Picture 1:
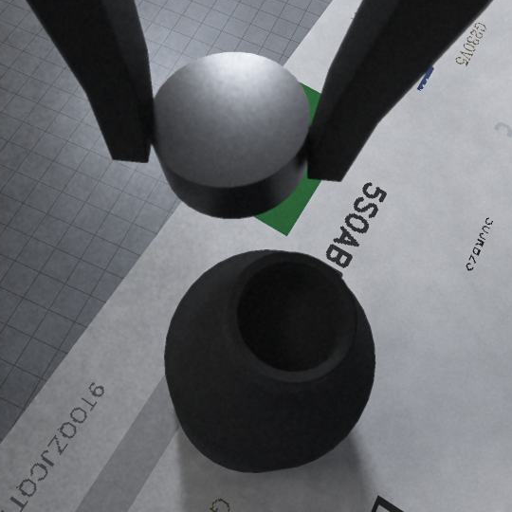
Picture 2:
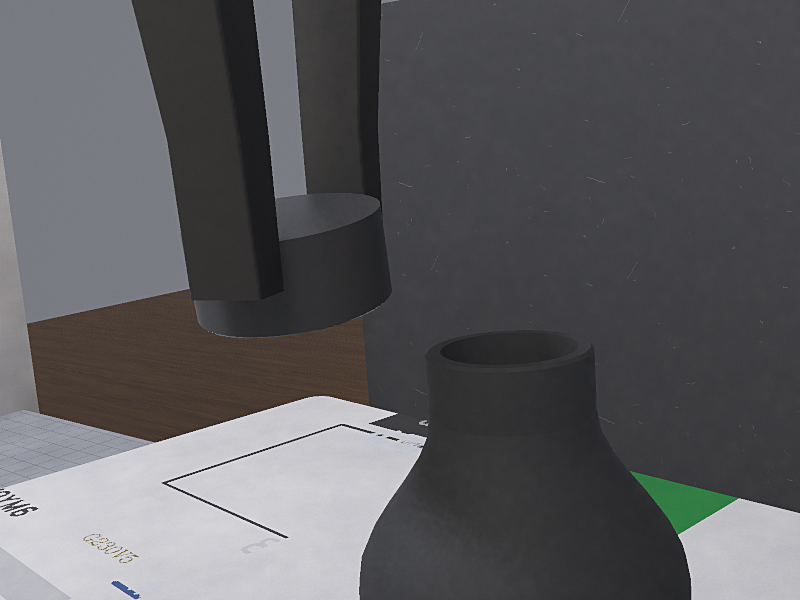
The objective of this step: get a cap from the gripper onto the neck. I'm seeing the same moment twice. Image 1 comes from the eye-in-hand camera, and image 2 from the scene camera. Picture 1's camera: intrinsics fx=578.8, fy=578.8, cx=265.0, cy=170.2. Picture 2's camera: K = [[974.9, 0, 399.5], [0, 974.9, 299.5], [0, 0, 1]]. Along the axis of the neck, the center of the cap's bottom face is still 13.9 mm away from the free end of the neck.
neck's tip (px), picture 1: x=292, y=314
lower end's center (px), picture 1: x=235, y=152
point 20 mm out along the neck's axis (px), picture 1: x=303, y=293
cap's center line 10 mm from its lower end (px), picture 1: x=232, y=133
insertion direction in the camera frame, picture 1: [-0.10, 0.47, 0.88]
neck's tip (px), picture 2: x=508, y=347
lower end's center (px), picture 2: x=295, y=302
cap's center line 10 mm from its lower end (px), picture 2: x=287, y=257
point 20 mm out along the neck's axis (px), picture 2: x=503, y=256
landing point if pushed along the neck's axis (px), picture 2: x=301, y=366
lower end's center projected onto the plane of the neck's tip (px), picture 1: x=233, y=175

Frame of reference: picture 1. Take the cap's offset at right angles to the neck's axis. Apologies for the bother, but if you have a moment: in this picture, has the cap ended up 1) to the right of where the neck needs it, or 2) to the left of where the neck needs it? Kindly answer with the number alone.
2

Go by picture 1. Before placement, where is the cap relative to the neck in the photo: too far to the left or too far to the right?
It's too far to the left.

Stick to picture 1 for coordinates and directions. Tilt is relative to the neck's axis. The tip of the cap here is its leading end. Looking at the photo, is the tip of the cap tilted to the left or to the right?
To the right.

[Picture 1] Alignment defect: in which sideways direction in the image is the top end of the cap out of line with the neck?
Left

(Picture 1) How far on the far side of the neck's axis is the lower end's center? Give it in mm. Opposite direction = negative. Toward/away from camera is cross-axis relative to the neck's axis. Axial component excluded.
+36.2

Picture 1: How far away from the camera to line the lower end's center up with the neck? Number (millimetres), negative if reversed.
-36.2
